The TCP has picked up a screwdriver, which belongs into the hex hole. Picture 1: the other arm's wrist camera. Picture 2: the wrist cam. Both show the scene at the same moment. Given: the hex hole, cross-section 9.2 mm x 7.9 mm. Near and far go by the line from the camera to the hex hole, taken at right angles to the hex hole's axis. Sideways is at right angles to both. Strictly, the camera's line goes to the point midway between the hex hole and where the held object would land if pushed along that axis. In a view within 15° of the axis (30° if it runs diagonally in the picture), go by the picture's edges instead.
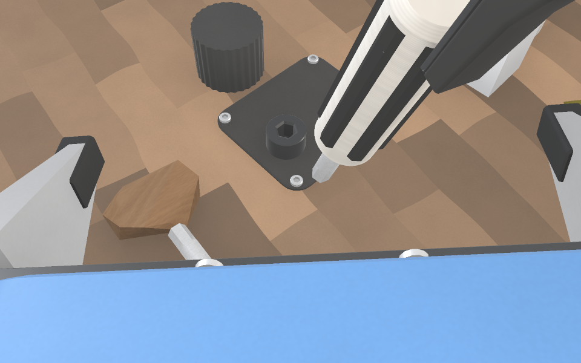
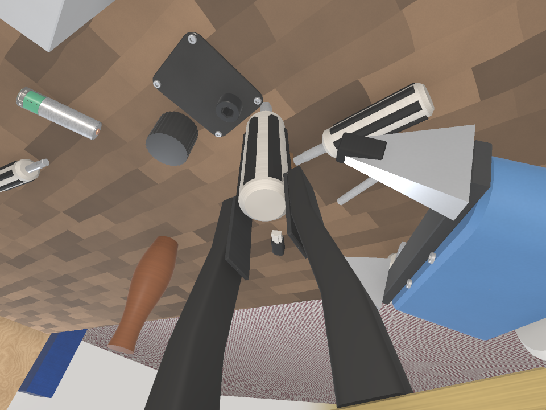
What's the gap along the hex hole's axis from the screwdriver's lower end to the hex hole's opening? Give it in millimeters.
10.7 mm

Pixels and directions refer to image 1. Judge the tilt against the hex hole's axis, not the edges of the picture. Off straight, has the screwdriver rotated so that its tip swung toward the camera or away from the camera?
Away from the camera

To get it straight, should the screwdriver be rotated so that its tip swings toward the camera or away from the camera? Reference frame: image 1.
Toward the camera

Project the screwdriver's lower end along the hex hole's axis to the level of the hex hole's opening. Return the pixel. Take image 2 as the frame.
[268, 98]

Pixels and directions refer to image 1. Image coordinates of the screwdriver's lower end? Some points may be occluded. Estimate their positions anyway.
[320, 174]

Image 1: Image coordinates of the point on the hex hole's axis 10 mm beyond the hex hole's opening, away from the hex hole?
[286, 115]

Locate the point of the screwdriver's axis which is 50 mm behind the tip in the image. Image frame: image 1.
[358, 117]

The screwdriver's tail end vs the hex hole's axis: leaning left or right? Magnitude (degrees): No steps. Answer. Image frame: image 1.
right, 12 degrees

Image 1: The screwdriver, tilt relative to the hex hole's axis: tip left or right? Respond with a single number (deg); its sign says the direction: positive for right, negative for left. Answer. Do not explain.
-12

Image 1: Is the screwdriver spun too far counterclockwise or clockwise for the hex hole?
Clockwise

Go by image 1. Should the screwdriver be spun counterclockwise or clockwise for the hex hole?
Counterclockwise

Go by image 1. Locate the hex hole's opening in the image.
[286, 129]

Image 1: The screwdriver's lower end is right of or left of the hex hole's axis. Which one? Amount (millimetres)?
right, 16.7 mm

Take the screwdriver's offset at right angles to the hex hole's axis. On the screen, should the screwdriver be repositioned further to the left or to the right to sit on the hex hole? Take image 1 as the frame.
It should be repositioned further to the left.

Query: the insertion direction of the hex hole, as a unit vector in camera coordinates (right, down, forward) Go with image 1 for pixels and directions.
[-0.02, 0.56, 0.83]

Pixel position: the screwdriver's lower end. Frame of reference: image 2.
[265, 106]

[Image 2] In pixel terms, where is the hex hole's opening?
[227, 112]

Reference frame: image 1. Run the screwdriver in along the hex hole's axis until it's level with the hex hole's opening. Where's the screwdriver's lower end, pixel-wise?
[318, 188]

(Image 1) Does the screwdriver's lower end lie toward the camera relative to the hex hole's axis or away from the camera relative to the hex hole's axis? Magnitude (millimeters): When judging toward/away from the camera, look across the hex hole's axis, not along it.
toward, 32.3 mm

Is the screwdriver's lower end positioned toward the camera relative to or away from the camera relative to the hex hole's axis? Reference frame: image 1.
toward
